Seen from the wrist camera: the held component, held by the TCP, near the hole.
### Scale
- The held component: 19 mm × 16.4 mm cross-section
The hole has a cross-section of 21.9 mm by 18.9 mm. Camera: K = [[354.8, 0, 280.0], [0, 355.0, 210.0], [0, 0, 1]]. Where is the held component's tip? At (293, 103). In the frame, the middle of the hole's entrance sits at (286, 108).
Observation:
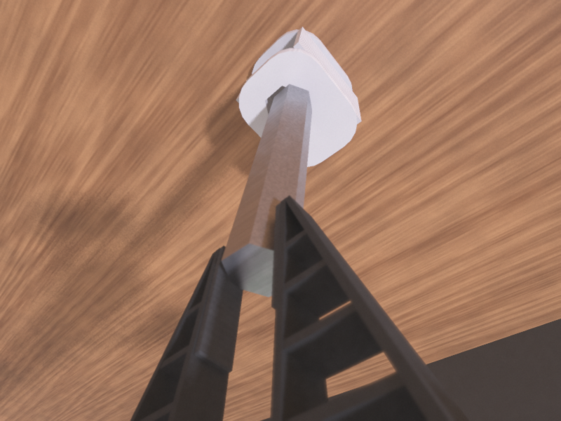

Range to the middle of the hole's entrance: 17.6 cm
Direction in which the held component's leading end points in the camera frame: [0.11, -0.62, 0.78]
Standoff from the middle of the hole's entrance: 0.2 mm
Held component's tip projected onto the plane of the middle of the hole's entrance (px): (293, 103)

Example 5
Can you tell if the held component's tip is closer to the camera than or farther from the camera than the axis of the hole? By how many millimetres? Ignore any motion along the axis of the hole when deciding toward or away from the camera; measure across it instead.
2.9 mm closer

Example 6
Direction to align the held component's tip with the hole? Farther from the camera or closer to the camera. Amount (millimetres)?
2.9 mm farther

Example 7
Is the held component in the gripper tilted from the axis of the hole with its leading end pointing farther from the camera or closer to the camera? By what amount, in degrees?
0°
